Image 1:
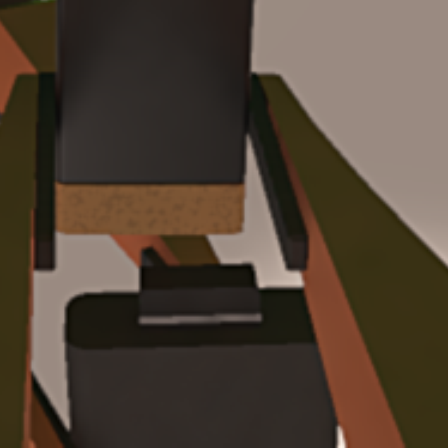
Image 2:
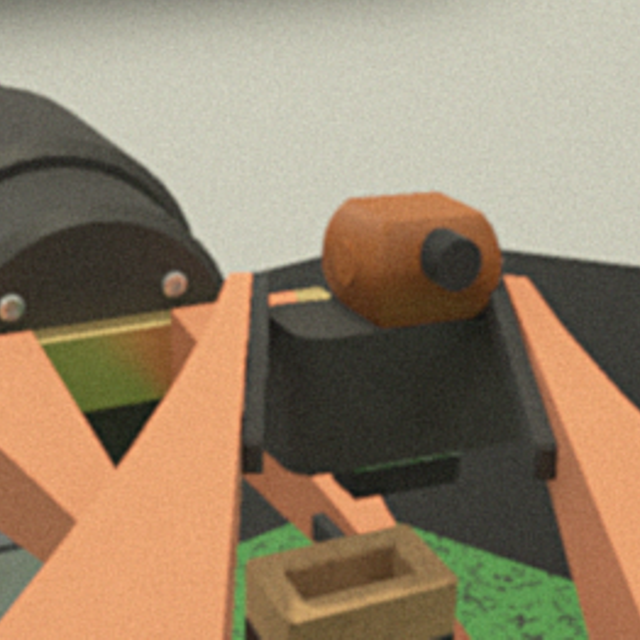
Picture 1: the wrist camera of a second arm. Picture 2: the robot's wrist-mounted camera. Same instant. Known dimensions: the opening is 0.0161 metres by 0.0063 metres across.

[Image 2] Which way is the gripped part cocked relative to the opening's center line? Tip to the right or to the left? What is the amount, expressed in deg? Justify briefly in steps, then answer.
Tip at (394,481)
30 mm back along its center line: (410,260)
If it were straight, that would be at (405,266)
The difference has a component of 5.2 px to the right
At about 7.95 px/mm, that's 5.2 / 7.95 = 0.7 mm
Its tail end leans asin(0.7 / 30) = 1° that way, so its tip points to the left
Answer: left, 1°
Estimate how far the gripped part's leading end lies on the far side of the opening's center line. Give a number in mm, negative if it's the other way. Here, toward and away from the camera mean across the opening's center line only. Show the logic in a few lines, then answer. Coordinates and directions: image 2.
Image 2: tip at (394,481), opening at (351,570)
Image 1: tip at (197,276), opening at (147,202)
Let g be the gap along the axis, d the offset away from image 2's camera, and s the offset to the right in image 2
s ≈ 5.0 mm
In image 2 it looks 11.2 mm out along the axis: 0.83 g + 0.55 d - 0.01 s = 11.2
In image 1 it looks 7.0 mm across the axis (right is positive): 0.55 d + 0.83 s = 7.0
Solving: g = 10.1 mm, d = 5.2 mm
Answer: +5.2
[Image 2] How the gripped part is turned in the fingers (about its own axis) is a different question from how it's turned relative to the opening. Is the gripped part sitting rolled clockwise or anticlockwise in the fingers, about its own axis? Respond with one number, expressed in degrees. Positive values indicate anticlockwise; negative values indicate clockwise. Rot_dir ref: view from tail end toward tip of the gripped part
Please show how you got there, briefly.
Across its tip, its midline runs from (343,490) to (443,473)
Square in the fingers, that would run from (336,478) to (452,485)
So it's rolled about 27° anticlockwise
Answer: +27
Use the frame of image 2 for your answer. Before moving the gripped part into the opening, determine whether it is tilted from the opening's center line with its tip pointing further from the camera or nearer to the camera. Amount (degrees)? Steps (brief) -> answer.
If it were straight, the gripped part would be seen about 60° from end-on
It's seen about 64° from end-on
Its tail end leans 64 - 60 = 4° further from the camera, so its tip points nearer to the camera
Answer: nearer, 4°
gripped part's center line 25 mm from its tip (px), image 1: (203,434)
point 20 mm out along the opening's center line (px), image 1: (144,328)
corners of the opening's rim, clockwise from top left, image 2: (284,570), (394,544), (418,570), (304,598)
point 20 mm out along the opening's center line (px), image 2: (357,428)
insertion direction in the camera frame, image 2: [-0.03, 0.98, 0.21]
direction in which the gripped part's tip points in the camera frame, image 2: [-0.05, 0.99, 0.14]
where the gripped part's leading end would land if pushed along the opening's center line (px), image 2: (391,551)
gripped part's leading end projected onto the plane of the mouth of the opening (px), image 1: (200,211)
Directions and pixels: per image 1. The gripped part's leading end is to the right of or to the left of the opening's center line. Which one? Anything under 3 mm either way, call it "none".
right
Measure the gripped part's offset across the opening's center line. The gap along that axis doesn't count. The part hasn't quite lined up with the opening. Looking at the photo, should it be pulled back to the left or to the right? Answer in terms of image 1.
It should be pulled back to the left.
